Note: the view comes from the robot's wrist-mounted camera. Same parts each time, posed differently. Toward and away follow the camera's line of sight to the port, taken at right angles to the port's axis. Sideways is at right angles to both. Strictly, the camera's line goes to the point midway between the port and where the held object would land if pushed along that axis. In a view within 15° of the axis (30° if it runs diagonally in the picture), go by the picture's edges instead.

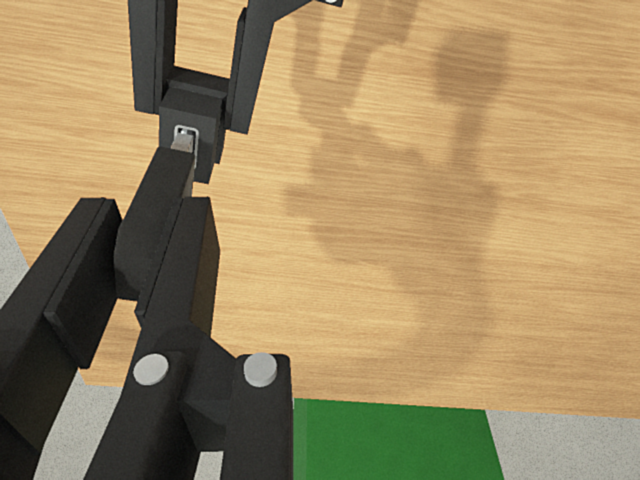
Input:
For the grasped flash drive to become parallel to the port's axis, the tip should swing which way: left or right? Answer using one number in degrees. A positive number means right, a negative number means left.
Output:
0.1
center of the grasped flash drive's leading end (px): [184, 151]
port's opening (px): [185, 148]
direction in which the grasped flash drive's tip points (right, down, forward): [-0.03, -0.67, 0.74]

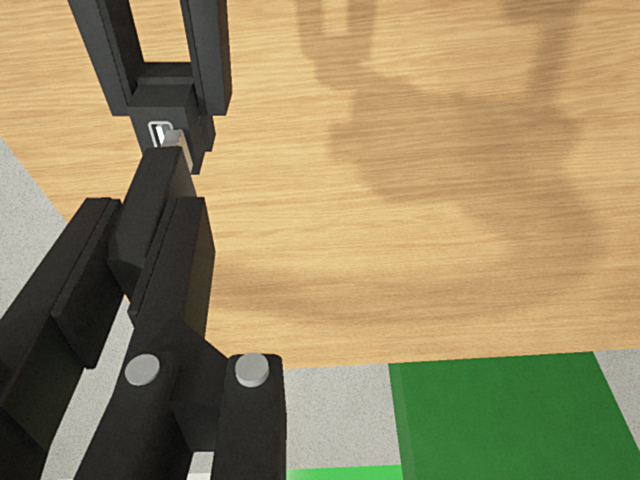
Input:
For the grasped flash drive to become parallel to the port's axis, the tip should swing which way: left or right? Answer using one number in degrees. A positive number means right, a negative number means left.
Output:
0.6
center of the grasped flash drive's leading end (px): [180, 148]
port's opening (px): [165, 143]
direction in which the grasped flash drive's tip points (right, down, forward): [-0.05, -0.70, 0.72]

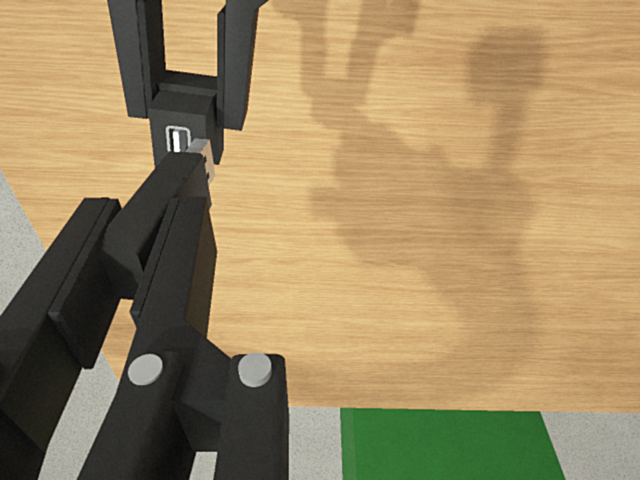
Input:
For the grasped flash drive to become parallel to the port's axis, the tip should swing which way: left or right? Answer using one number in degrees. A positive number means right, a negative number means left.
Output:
-7.5
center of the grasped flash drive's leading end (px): [205, 157]
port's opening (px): [179, 149]
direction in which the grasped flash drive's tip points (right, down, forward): [0.12, -0.63, 0.77]

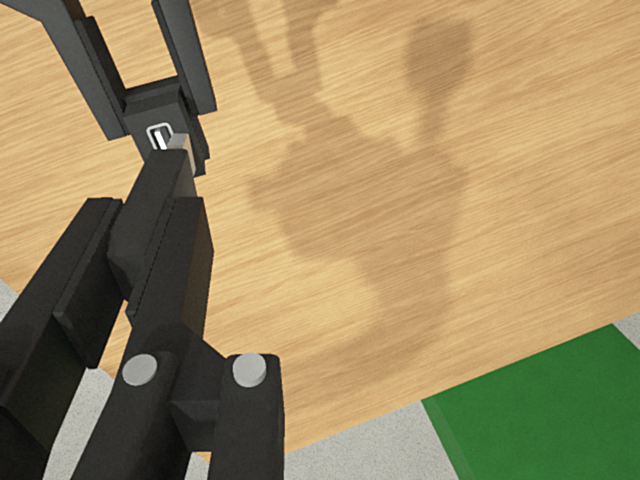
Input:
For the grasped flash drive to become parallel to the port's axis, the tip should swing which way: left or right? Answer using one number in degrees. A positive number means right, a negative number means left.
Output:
-10.1
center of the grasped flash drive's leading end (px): [184, 151]
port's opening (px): [166, 147]
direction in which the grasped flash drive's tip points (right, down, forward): [-0.02, -0.67, 0.74]

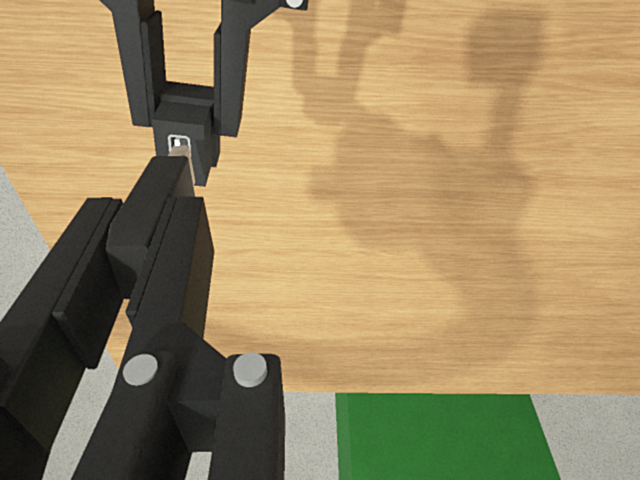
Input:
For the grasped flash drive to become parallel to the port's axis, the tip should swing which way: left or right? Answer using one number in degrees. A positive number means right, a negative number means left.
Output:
-2.2
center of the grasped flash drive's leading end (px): [184, 164]
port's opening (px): [180, 155]
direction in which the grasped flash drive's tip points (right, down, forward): [-0.04, -0.58, 0.81]

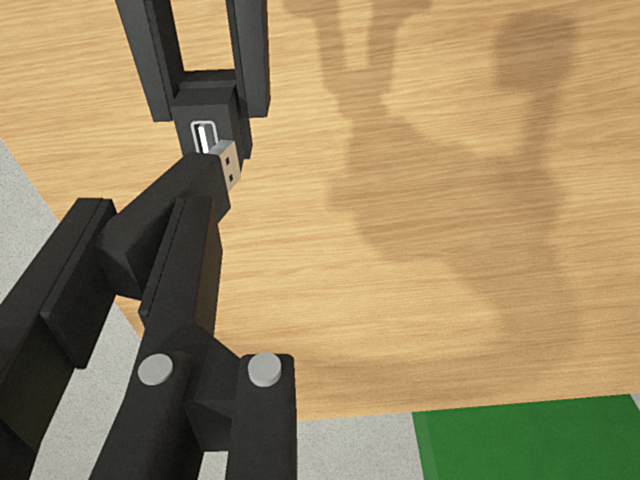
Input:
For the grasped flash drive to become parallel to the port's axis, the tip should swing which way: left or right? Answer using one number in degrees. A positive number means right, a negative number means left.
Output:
-17.7
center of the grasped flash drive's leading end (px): [231, 159]
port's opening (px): [206, 144]
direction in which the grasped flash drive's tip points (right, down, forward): [0.32, -0.61, 0.73]

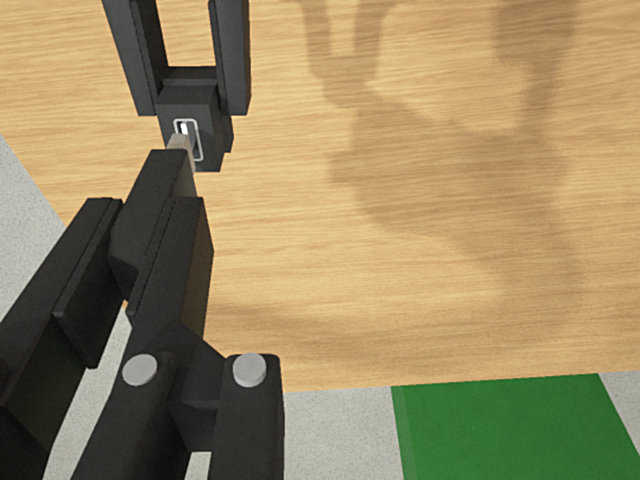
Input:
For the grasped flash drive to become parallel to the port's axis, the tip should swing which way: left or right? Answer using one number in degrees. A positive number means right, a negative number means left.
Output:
0.0
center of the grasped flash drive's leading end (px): [184, 151]
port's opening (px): [188, 140]
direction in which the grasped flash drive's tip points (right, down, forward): [-0.02, -0.67, 0.74]

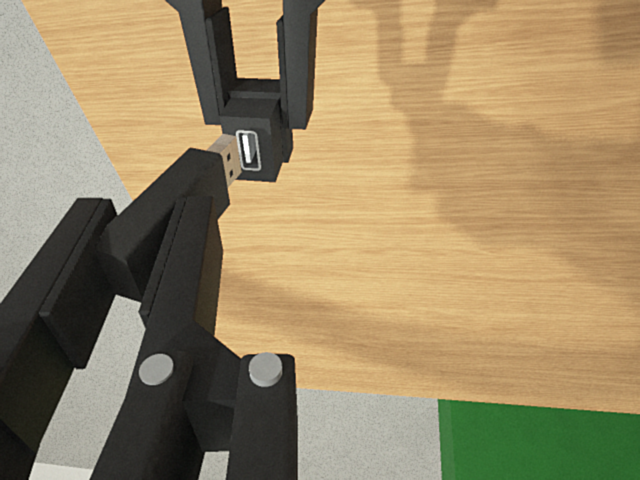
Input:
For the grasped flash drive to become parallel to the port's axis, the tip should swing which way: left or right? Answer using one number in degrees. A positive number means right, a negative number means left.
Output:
-10.0
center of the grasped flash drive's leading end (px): [232, 153]
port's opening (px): [248, 151]
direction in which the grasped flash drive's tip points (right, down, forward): [0.34, -0.65, 0.68]
